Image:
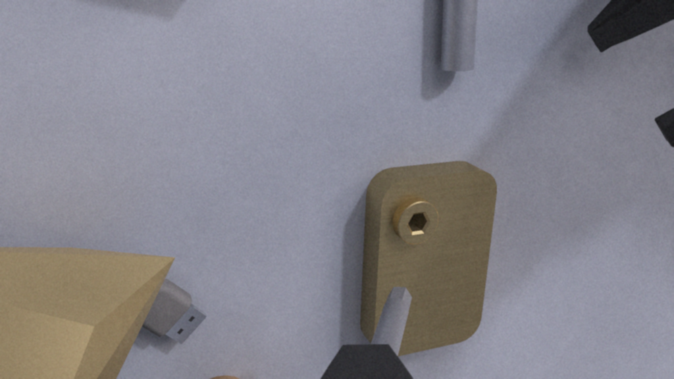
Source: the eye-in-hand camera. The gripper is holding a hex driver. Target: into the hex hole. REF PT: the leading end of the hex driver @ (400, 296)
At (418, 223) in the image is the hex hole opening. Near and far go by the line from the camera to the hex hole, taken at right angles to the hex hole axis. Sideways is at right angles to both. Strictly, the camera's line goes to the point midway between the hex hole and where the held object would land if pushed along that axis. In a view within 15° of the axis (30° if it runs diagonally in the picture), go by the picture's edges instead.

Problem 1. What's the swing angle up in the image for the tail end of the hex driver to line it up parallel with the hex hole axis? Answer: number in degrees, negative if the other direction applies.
20
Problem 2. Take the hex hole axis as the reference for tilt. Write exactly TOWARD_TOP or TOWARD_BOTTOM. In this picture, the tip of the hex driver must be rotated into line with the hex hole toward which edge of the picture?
TOWARD_BOTTOM
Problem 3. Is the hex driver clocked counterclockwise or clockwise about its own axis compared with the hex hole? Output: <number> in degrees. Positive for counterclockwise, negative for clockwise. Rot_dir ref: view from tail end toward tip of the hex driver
4
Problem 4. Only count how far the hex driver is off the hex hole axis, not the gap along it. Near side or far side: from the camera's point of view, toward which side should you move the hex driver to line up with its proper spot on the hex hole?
Far side
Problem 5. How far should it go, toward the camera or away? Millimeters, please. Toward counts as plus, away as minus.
-12.5 mm
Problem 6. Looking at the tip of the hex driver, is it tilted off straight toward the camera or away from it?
Away
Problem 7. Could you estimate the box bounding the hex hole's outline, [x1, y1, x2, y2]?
[409, 214, 427, 232]
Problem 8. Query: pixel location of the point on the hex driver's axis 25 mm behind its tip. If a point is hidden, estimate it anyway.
(389, 332)
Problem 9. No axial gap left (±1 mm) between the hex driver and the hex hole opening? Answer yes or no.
no
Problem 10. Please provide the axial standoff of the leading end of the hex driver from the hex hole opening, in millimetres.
34.5 mm
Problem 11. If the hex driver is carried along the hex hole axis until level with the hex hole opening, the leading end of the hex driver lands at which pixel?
(357, 252)
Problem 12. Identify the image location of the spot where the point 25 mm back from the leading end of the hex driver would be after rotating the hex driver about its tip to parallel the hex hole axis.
(439, 336)
